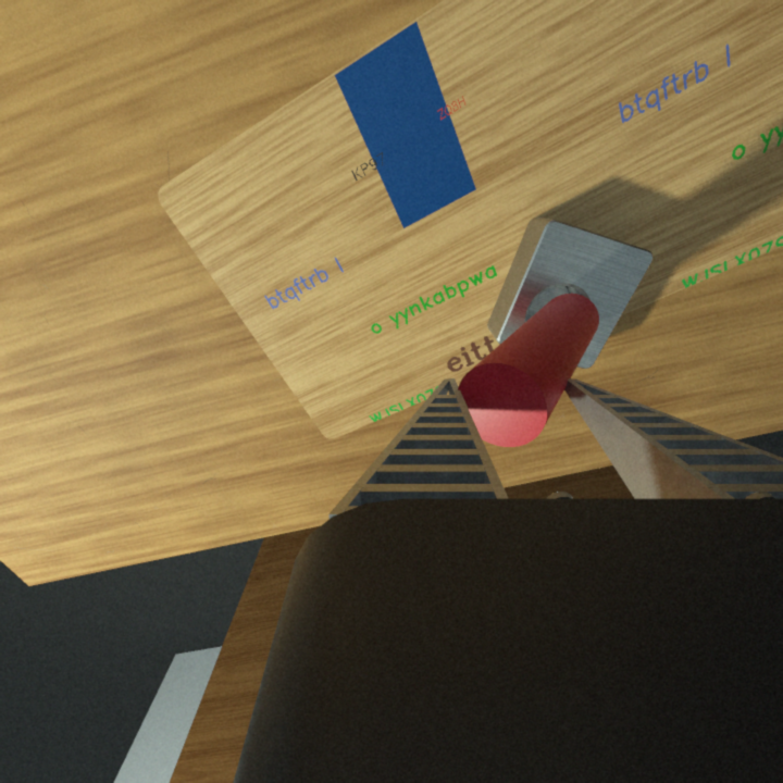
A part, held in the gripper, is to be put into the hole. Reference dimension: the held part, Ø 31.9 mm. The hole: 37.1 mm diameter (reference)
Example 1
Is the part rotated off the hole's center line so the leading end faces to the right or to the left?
right

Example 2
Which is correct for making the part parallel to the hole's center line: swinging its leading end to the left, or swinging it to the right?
left

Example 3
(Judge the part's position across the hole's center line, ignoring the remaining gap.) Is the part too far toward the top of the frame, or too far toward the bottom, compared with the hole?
Too far toward the top

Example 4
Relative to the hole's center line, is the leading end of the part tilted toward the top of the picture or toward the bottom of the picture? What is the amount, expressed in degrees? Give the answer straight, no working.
0°

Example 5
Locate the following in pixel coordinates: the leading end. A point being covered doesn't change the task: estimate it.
(568, 320)

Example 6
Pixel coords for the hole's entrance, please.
(558, 316)

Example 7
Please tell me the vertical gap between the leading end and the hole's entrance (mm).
15.4 mm

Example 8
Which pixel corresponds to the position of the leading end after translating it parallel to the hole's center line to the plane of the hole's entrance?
(558, 313)

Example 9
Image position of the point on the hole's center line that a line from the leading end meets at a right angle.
(567, 323)
